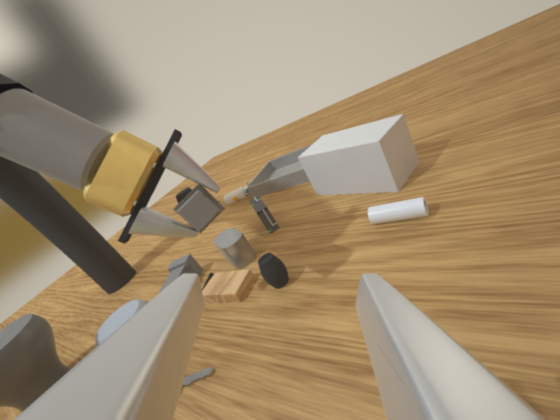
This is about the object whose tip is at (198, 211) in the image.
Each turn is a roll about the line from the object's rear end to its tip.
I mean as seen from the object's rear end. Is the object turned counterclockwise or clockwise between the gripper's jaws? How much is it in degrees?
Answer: counterclockwise, 18°
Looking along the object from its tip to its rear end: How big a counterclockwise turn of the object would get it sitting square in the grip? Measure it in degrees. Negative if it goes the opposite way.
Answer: 18
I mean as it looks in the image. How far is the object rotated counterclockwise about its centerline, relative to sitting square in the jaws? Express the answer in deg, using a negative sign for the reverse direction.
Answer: -18
